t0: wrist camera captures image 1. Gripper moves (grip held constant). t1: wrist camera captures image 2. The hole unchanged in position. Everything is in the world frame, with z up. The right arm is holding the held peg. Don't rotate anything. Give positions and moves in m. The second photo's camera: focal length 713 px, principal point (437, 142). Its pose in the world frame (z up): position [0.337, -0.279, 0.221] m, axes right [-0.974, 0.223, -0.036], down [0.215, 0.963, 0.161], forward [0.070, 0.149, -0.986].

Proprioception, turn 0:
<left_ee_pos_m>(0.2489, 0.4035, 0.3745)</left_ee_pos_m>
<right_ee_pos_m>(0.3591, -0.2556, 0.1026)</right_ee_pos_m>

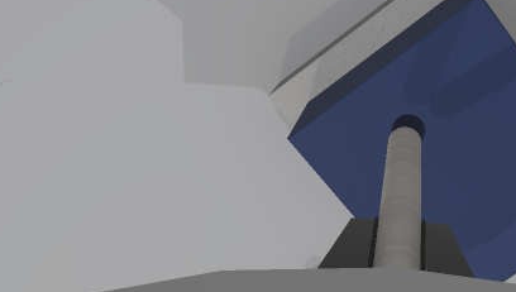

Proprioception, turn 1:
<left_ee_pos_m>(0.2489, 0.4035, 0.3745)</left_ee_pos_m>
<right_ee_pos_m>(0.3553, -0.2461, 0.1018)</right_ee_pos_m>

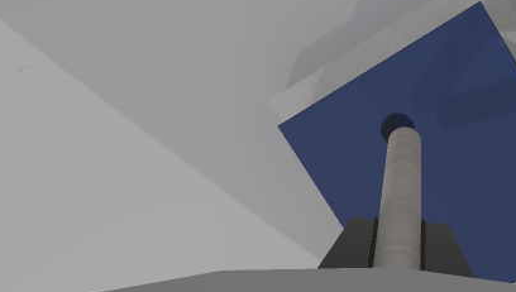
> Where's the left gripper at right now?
(0.2489, 0.4035, 0.3745)
